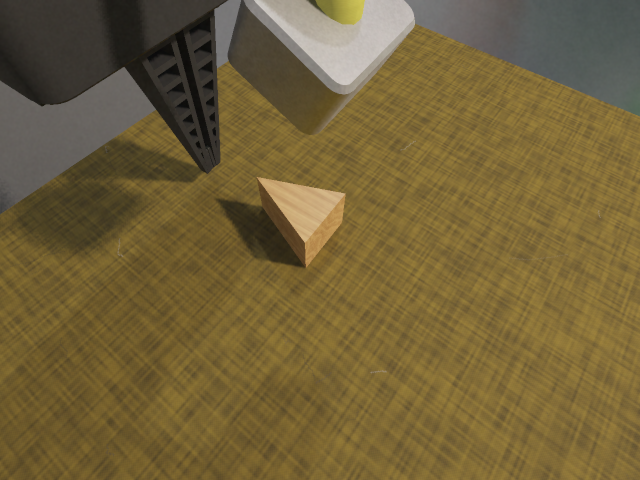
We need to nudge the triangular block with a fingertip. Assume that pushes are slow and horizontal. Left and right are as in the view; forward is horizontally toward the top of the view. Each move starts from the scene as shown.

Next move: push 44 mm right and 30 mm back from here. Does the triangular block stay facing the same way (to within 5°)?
Yes.

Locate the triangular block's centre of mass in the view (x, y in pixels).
(302, 218)

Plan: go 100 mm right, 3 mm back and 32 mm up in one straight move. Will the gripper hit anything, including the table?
No
